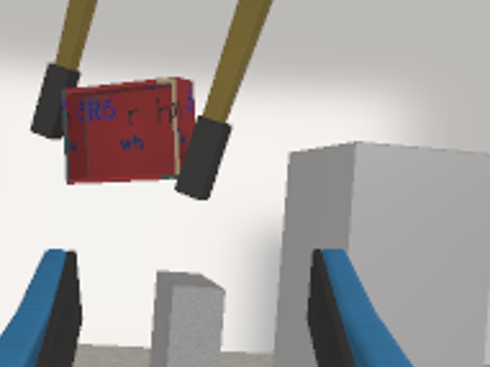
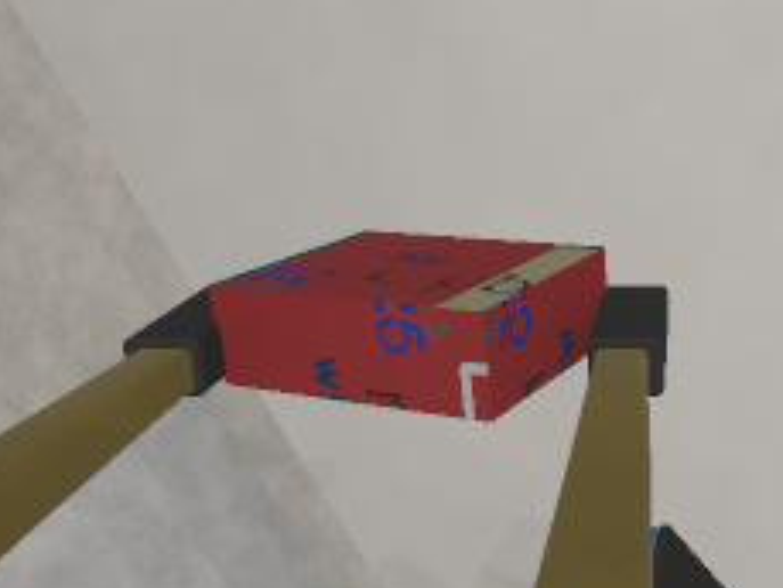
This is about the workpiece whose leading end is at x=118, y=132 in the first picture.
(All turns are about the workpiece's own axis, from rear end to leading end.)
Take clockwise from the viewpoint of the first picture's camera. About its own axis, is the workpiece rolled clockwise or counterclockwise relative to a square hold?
Counterclockwise
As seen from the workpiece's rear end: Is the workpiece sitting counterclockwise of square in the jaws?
No
